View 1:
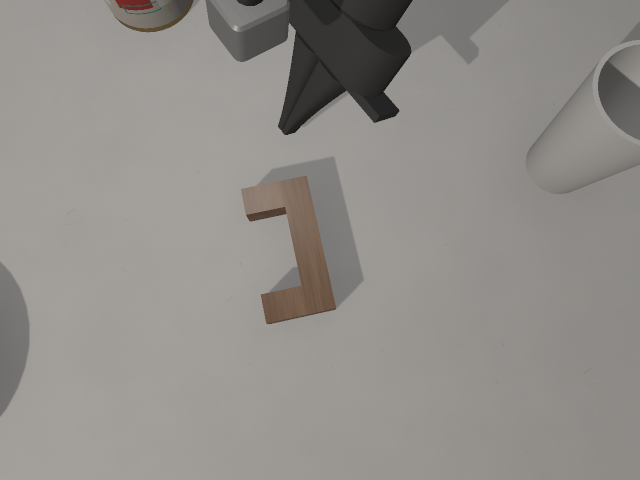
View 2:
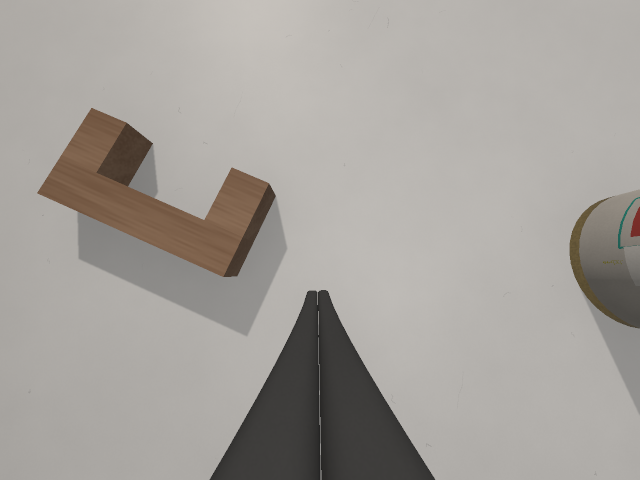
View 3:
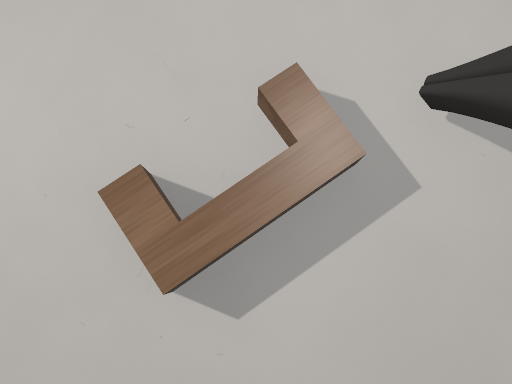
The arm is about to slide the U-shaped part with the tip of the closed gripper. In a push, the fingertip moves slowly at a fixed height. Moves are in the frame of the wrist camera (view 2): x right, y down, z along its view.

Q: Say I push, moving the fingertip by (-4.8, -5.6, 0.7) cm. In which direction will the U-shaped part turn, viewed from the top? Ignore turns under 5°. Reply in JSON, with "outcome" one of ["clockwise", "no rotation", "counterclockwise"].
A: {"outcome": "counterclockwise"}

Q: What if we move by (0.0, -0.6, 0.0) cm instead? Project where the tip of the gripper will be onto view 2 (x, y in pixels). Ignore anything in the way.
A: (317, 287)

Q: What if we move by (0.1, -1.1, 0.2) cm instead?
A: (319, 276)
